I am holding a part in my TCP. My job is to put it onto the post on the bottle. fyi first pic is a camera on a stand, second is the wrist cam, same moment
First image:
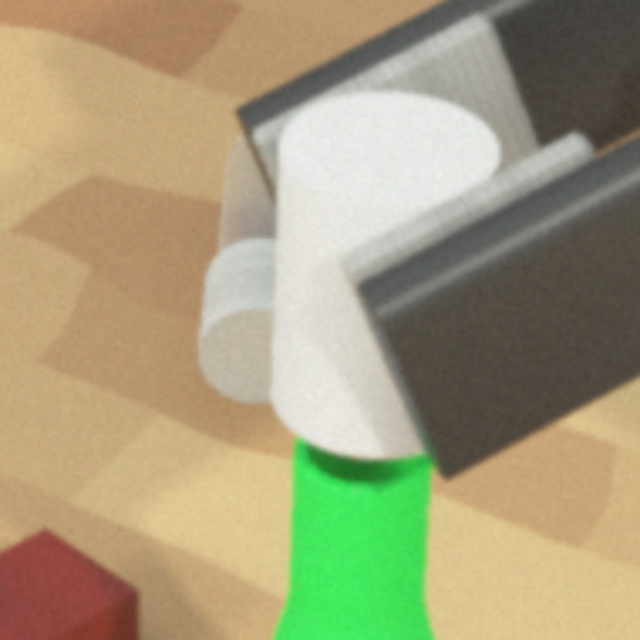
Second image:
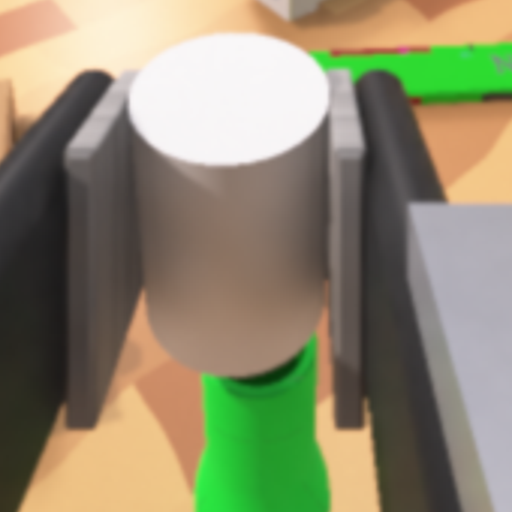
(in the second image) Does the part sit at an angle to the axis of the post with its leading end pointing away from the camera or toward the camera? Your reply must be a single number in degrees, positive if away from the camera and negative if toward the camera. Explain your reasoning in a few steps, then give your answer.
Leading end at (236, 294)
20 mm back along its center line: (230, 129)
If it were straight, that would be at (230, 128)
The difference has a component of 0.7 px toward the camera
At about 7.67 px/mm, that's 0.7 / 7.67 = 0.1 mm
Its top leans asin(0.1 / 20) = 0° that way
Answer: 0
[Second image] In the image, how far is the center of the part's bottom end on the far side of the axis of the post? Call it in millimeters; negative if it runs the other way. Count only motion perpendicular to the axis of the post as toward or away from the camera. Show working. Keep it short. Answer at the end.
The second image: leading end at (236, 294), post at (259, 341)
The first image: leading end at (377, 398), post at (362, 449)
Let g be the gap along the axis, d the offset away from the second image's camera, and s the offset to the right in the second image
s ≈ -2.1 mm
In the second image it looks 4.0 mm out along the axis: 0.62 g + 0.78 d + 0.01 s = 4.0
In the first image it looks 4.3 mm out along the axis: 0.81 g - 0.27 d + 0.52 s = 4.3
Solving: g = 6.6 mm, d = -0.1 mm
Answer: -0.1
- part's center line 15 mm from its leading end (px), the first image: (385, 244)
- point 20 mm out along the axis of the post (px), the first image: (371, 247)
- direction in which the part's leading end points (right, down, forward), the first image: [-0.06, 0.87, 0.48]
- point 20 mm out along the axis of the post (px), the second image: (255, 184)
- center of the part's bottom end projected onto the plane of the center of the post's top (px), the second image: (238, 343)
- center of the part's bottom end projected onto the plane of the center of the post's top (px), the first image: (374, 463)
